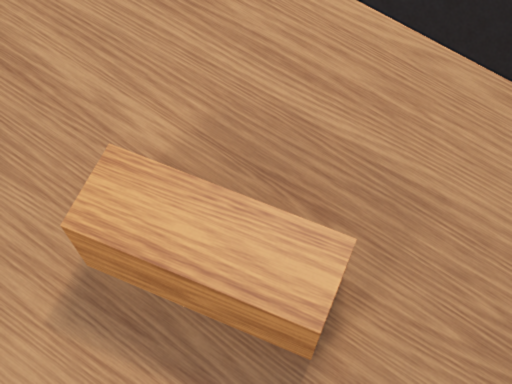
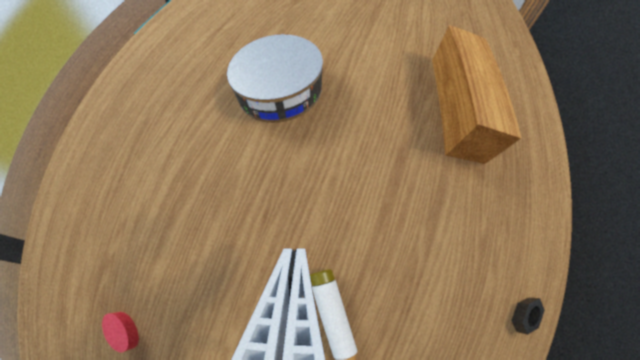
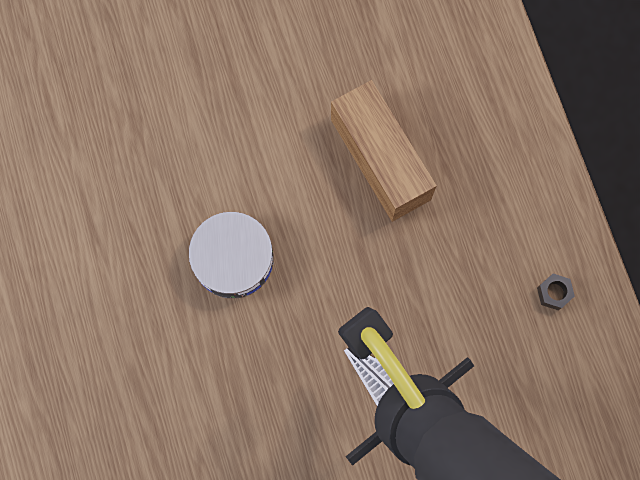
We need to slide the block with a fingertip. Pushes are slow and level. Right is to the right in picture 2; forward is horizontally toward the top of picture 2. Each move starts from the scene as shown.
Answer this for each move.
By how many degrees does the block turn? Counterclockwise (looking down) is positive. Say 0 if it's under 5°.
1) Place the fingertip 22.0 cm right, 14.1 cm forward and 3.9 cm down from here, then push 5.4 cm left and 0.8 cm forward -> 0
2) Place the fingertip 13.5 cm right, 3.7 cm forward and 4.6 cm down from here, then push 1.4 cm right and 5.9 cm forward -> 0
